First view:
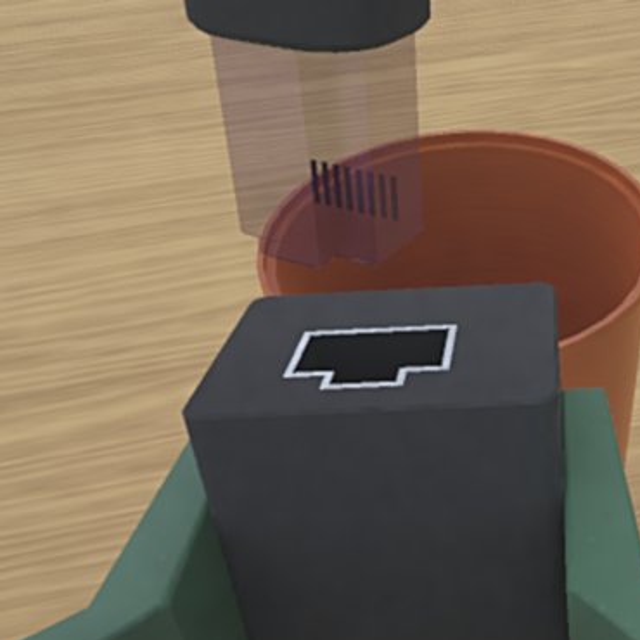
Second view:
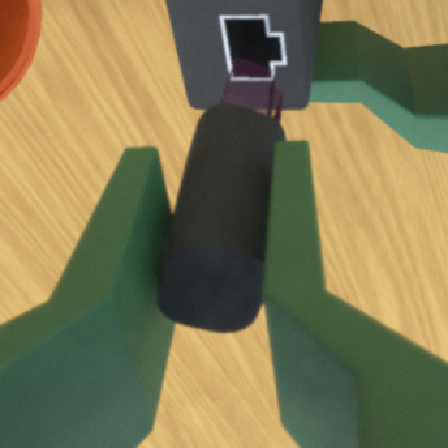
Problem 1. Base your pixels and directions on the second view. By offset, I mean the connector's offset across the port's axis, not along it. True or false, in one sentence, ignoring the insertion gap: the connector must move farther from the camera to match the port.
False, it must not move farther from the camera.
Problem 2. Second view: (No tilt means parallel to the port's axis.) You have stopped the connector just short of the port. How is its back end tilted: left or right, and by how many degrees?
Right, 3°
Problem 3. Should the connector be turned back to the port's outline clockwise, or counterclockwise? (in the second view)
counterclockwise
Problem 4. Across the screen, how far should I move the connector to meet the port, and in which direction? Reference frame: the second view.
1.3 mm to the left
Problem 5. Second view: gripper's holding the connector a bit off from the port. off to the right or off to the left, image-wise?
to the right
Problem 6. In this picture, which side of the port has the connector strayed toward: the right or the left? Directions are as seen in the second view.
It has strayed toward the right.
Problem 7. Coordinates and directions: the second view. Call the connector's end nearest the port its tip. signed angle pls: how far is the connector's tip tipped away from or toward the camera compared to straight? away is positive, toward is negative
+6°
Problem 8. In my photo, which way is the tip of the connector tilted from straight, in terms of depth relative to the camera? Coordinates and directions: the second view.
Away from the camera
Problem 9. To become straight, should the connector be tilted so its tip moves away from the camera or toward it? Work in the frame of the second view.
It should be tilted so its tip moves toward the camera.
